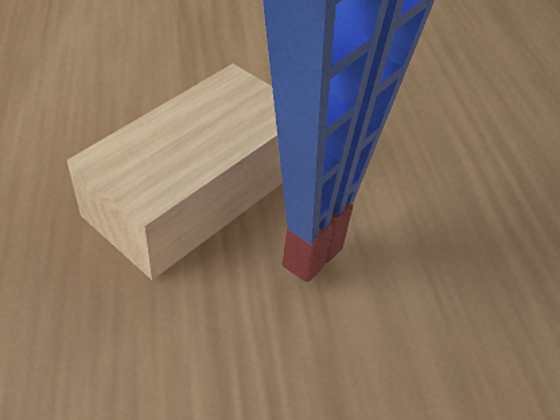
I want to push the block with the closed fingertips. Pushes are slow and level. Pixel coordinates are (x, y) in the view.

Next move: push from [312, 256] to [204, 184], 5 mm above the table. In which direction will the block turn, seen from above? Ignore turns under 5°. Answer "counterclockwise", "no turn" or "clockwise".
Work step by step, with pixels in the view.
In the view, it goes mostly left.
The center of mass is at [195, 163]. Projected to the push's height, it's at [196, 179].
The push's line passes through the center of mass.
Pushing left, through the center of mass, slides it with almost no turn.
Answer: no turn
